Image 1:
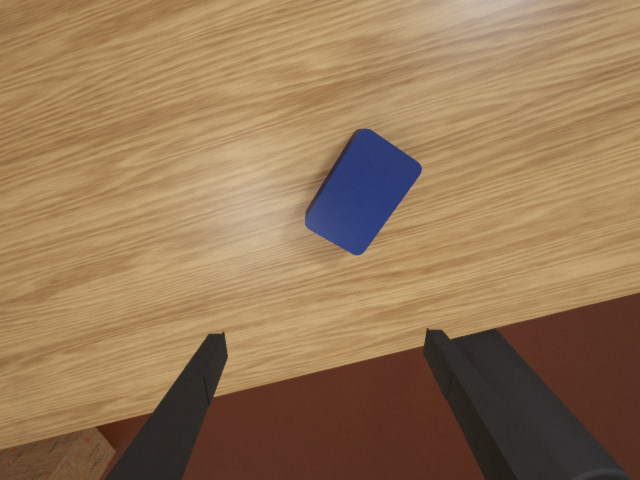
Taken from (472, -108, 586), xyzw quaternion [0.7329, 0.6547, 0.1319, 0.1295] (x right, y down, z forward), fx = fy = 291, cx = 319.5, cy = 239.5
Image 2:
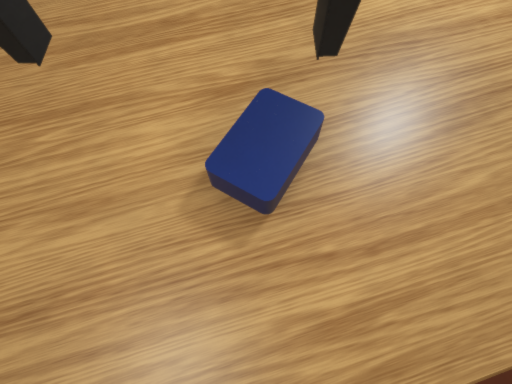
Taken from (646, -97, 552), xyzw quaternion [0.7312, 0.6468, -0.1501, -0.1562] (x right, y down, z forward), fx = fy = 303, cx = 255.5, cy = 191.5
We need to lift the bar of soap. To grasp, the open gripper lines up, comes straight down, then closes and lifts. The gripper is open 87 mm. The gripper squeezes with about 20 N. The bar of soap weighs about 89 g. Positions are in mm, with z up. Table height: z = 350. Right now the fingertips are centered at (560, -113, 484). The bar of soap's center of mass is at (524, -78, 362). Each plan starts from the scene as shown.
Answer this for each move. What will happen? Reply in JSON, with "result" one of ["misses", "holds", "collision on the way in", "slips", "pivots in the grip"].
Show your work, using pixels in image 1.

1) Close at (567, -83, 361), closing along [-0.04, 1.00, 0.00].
Open fingertips: (304, 252) and (407, 237)
Their height above the table: 11 mm
Way in: clear.
The fingers overlap it by 14 mm from their tips.
They meet a corner or a slope.
That's too steep for friction to hold.
Answer: {"result": "slips"}

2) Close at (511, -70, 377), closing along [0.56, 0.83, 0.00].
Open fingertips: (318, 149) and (421, 206)
Their height above the table: 27 mm
Way in: clear.
Between the pads: nothing. They close 2 mm short of it.
Answer: {"result": "misses"}

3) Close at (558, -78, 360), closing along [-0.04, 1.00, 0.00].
Open fingertips: (309, 240) and (413, 225)
Their height above the table: 10 mm
Way in: clear.
The fingers overlap it by 15 mm from their tips.
They meet a corner or a slope.
That's too steep for friction to hold.
Answer: {"result": "slips"}
